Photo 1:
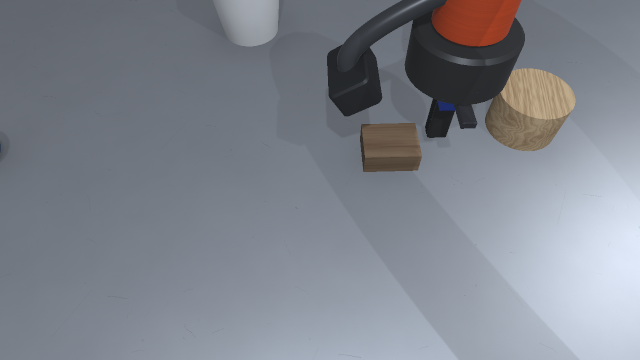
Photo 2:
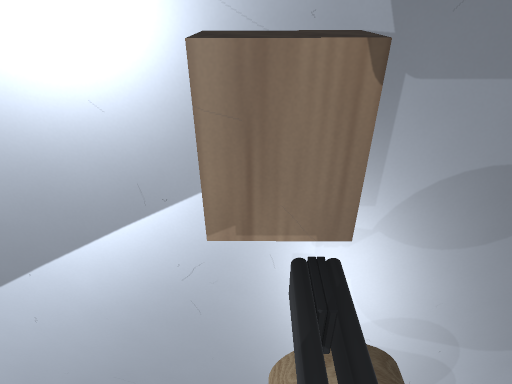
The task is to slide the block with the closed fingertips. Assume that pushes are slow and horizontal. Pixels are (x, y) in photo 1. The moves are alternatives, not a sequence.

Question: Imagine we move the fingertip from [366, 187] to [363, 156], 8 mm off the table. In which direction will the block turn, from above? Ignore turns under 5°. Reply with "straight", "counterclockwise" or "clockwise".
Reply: clockwise

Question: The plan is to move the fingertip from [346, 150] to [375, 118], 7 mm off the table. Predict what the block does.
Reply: It slides, and turns clockwise by about 35° (seen from above).

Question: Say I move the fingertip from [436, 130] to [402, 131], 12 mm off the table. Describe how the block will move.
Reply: It slides, and turns counterclockwise by about 15° (seen from above).
